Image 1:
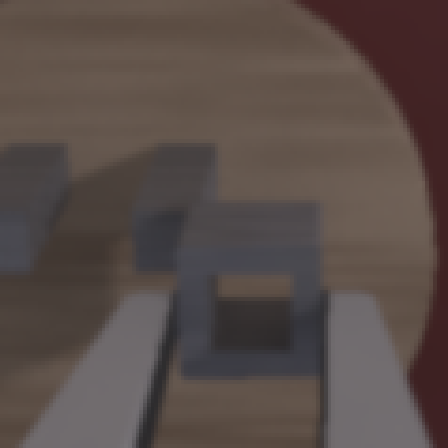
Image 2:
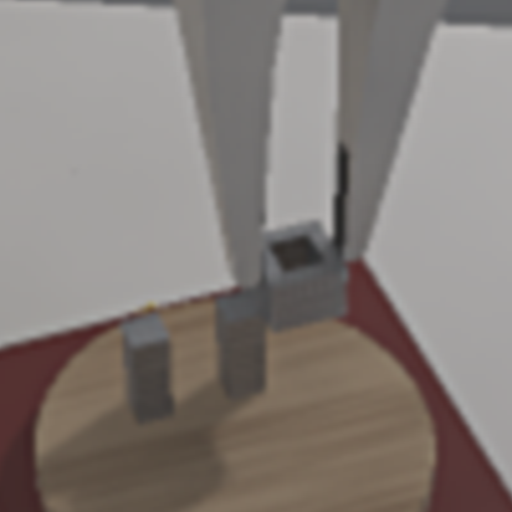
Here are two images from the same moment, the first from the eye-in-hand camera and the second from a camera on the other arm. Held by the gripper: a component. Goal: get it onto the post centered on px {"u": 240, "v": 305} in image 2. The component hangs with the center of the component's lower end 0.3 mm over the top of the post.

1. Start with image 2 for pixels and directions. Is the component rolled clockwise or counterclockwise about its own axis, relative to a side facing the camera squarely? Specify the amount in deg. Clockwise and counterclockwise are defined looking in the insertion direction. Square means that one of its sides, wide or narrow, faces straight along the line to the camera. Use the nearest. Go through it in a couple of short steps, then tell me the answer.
Across its leading end, its midline runs from (257, 308) to (330, 290)
Square to the camera, that would run from (255, 298) to (333, 301)
So it's rolled about 23° counterclockwise
Answer: Counterclockwise, 23°
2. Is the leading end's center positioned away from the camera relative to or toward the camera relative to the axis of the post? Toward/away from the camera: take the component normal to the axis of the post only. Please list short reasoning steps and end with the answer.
Image 2: leading end at (294, 299), post at (240, 305)
Image 1: leading end at (255, 262), post at (166, 241)
Let g be the gap along the axis, d the offset away from image 2's camera, and s the offset to the right in image 2
s ≈ 10.0 mm
In image 2 it looks 1.0 mm out along the axis: 0.71 g + 0.71 d - 0.01 s = 1.0
In image 1 it looks -0.7 mm out along the axis: 0.42 g - 0.91 d + 0.04 s = -0.7
Solving: g = 0.2 mm, d = 1.3 mm
Answer: Away
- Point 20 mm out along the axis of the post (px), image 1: (138, 327)
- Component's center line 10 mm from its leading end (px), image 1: (250, 303)
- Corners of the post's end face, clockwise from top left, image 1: (131, 210), (198, 210), (200, 272), (133, 272)
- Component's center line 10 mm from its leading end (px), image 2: (295, 261)
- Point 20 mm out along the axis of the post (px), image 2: (239, 227)
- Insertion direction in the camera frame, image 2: [0.12, 0.73, 0.67]
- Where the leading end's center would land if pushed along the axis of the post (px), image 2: (294, 300)
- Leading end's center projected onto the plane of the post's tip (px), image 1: (255, 261)
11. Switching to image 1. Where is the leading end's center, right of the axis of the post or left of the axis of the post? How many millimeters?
Right, 10.1 mm
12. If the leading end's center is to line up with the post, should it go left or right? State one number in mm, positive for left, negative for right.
10.1
